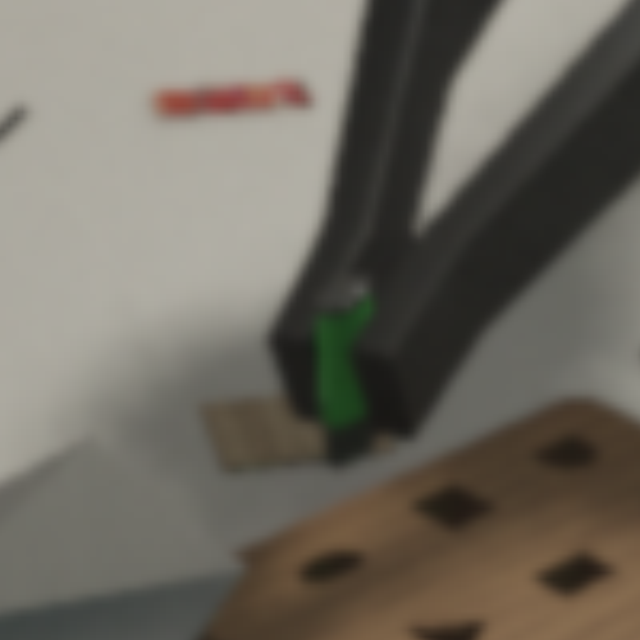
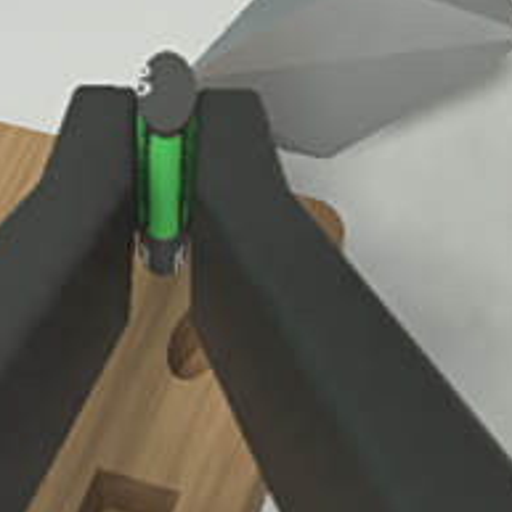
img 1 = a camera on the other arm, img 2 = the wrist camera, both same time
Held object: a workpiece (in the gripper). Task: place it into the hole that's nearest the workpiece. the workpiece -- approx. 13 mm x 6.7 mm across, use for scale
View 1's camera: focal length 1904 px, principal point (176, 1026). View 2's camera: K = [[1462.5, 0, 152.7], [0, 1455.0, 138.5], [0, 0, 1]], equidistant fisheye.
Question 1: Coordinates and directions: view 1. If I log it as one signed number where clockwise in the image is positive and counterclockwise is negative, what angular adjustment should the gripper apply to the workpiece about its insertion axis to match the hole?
18.8°

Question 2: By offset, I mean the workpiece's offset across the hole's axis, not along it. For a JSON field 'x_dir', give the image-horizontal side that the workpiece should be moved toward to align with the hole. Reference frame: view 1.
left

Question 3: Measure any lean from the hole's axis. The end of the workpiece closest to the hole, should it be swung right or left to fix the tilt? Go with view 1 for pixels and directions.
It should be swung left.

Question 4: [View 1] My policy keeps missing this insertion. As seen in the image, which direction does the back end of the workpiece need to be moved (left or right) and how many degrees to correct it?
Right, 4.6 degrees

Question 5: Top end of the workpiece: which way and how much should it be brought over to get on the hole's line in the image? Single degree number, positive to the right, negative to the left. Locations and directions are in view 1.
4.6°

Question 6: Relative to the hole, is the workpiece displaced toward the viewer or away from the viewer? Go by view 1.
Toward the viewer

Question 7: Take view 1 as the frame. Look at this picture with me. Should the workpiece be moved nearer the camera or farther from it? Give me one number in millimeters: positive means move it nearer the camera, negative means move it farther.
-2.4 mm
